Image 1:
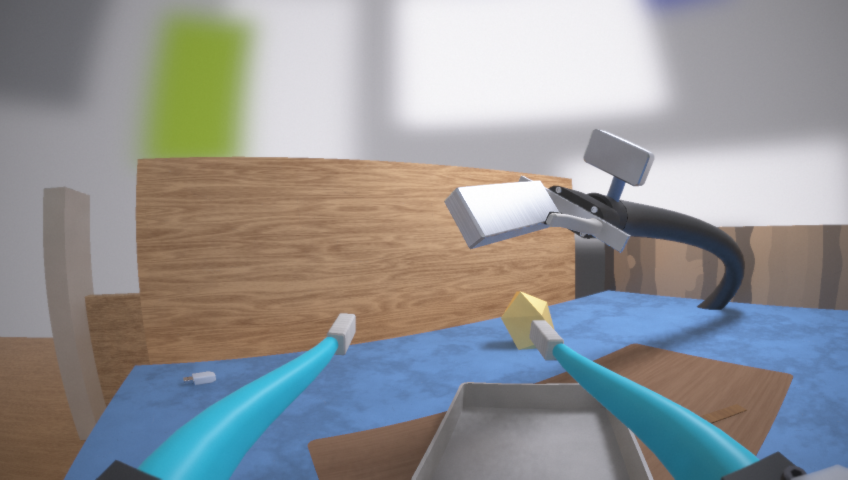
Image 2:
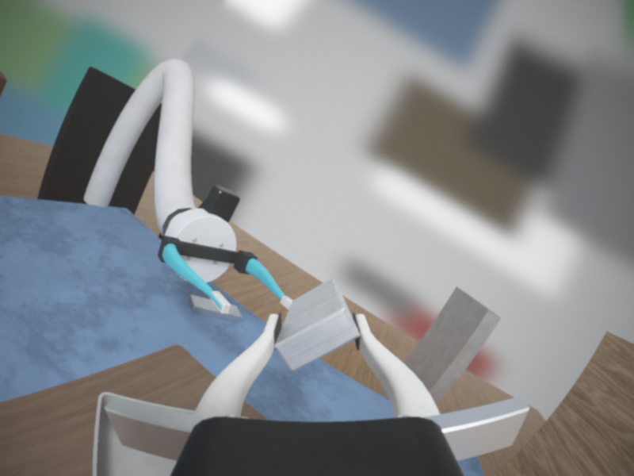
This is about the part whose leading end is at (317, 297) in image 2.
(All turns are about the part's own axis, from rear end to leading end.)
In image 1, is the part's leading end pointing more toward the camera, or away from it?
toward

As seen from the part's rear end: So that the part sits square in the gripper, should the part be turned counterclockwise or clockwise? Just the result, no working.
clockwise
